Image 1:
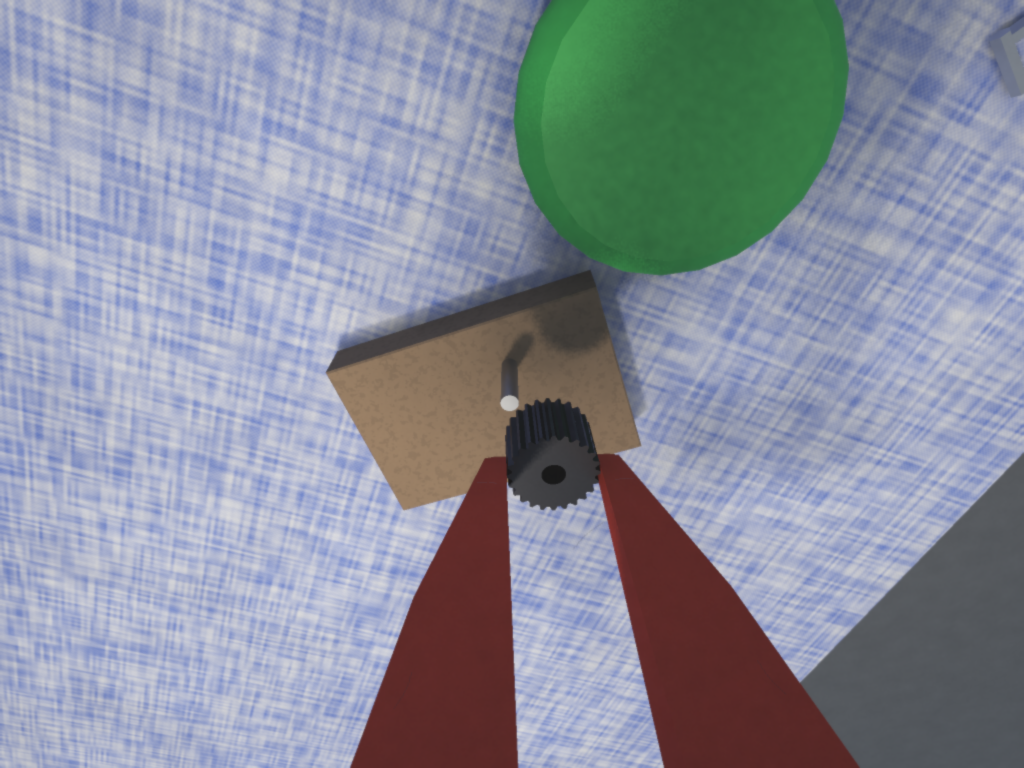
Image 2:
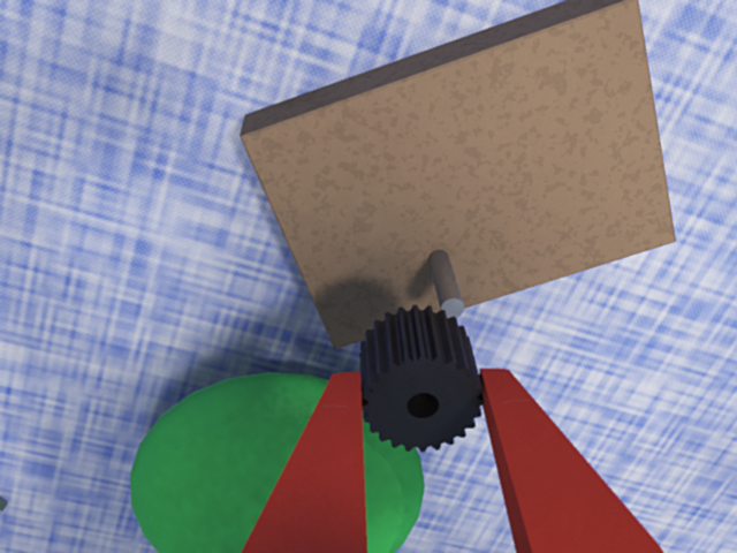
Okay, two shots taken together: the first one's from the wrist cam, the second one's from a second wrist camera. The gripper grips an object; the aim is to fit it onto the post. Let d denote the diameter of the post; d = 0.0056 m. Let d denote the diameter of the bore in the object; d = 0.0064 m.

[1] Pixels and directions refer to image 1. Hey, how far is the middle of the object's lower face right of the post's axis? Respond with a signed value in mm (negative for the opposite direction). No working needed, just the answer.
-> +10.7
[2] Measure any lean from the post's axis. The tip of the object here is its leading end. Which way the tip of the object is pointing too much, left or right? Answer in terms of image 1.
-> It points too much to the left.
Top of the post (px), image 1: [509, 403]
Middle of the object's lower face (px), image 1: [547, 434]
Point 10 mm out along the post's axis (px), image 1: [509, 421]
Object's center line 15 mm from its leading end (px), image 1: [552, 467]
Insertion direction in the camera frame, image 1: [-0.01, -0.50, 0.87]
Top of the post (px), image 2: [452, 308]
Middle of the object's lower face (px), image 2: [415, 352]
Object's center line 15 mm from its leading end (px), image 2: [421, 395]
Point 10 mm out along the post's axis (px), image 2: [459, 332]
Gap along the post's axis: 16.9 mm
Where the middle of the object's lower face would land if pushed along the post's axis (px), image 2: [407, 310]
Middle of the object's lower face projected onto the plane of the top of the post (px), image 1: [544, 403]
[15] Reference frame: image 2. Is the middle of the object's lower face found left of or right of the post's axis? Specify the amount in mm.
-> Left, 10.5 mm
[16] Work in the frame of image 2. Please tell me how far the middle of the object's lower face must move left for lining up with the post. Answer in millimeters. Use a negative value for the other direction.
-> -10.5
